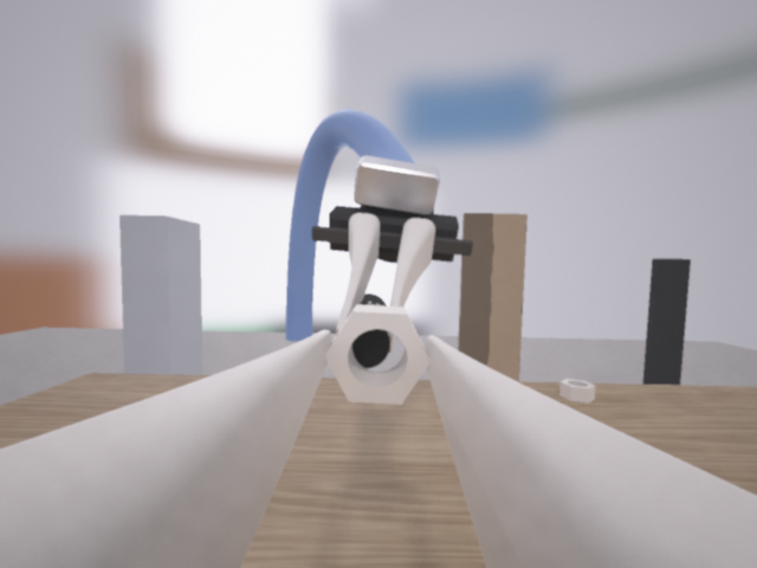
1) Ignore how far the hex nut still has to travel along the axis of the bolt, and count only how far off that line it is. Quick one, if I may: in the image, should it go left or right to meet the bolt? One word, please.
left
